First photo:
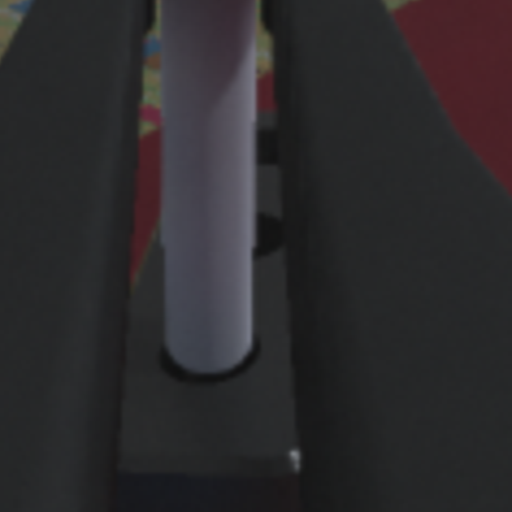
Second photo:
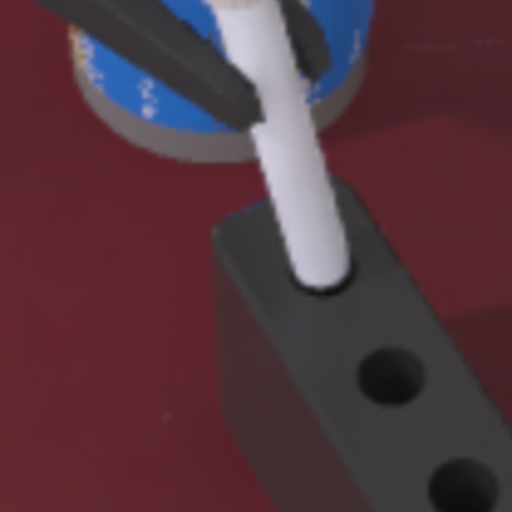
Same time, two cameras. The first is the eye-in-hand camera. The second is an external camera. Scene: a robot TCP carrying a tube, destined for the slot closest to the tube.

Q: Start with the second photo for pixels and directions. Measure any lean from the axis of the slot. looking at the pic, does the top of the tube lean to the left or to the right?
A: left
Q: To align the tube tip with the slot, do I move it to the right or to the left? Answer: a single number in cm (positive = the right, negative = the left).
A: 0.0
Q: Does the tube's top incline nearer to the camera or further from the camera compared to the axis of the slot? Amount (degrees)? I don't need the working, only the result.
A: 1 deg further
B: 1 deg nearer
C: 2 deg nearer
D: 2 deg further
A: D
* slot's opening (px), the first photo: (209, 351)
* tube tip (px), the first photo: (208, 345)
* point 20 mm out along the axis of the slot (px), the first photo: (189, 206)
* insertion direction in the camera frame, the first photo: [0.12, 0.94, 0.32]
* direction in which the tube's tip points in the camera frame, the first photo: [0.00, 0.90, 0.44]
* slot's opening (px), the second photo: (323, 268)
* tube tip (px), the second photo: (323, 265)
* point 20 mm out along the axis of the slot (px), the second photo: (322, 203)
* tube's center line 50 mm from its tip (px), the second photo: (271, 91)
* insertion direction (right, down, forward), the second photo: [-0.01, 0.67, 0.74]
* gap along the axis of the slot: 0.1 cm
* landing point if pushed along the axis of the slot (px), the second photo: (323, 268)
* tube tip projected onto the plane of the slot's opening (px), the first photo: (209, 352)
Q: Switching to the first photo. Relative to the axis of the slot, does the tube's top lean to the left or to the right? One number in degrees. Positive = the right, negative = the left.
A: 6
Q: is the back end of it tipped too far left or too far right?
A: right
